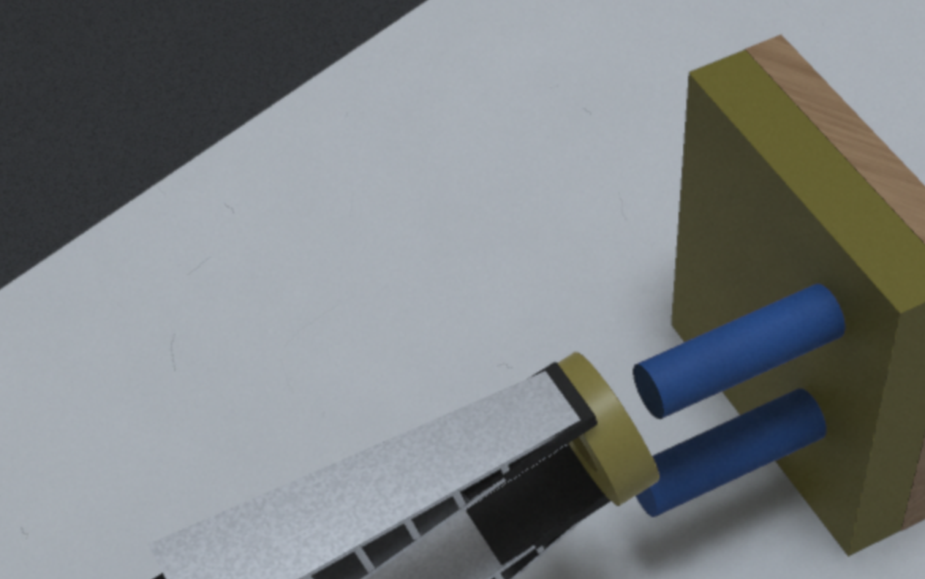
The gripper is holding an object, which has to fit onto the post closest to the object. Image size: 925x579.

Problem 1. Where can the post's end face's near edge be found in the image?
[657, 387]
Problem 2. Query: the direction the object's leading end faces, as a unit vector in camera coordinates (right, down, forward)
[0.85, -0.52, 0.10]
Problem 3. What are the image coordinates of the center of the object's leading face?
[616, 415]
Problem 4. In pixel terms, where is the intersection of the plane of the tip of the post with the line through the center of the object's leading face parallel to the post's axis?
[653, 399]
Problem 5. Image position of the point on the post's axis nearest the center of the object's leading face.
[611, 408]
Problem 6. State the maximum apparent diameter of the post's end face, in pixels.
60 px
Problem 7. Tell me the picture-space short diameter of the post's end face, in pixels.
20 px
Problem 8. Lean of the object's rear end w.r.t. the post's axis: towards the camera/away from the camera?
Away
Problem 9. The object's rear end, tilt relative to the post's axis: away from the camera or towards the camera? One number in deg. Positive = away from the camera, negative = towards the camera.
10
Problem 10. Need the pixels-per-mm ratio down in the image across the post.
3.5
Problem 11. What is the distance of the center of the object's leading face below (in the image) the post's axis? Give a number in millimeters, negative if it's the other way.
3
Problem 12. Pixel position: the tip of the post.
[648, 391]
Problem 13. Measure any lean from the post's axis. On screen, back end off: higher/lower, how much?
Lower, 8°
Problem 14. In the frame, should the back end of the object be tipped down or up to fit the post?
up
